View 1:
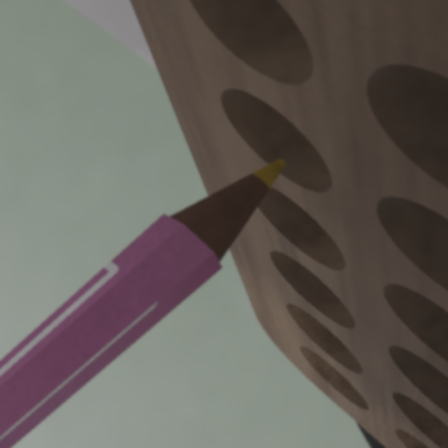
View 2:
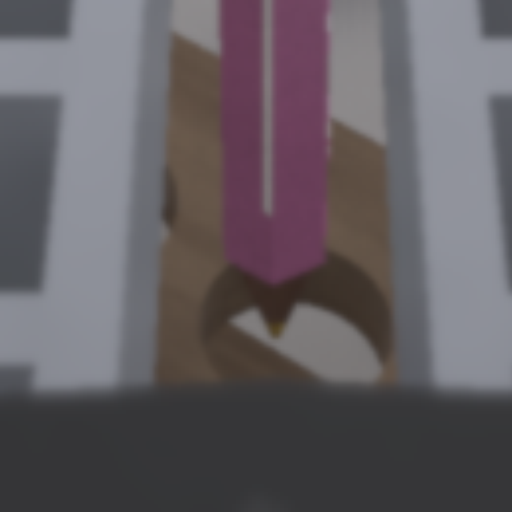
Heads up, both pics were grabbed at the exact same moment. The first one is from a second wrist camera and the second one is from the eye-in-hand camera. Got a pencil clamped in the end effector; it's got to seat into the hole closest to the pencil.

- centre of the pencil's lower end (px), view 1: (282, 161)
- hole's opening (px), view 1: (274, 141)
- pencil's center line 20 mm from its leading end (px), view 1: (134, 291)
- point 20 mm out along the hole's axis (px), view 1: (122, 265)
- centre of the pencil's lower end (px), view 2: (275, 334)
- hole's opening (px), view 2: (296, 325)
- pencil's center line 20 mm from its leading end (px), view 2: (275, 163)
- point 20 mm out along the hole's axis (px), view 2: (311, 155)
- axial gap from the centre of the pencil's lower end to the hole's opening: 1.1 mm
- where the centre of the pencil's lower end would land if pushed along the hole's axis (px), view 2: (275, 343)
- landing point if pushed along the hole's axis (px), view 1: (291, 154)
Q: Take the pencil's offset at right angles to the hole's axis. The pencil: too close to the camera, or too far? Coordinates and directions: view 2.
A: Too close
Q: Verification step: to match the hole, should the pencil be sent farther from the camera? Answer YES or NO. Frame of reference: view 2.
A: YES
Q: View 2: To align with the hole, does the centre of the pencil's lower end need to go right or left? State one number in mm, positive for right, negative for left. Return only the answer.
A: +1.5
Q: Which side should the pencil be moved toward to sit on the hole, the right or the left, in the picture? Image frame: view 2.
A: right
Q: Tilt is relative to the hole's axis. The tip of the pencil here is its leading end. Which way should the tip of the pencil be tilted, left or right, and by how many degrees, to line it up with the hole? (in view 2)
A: Left, 3 degrees
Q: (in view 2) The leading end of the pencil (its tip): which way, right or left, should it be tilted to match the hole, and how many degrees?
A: Left, 3°
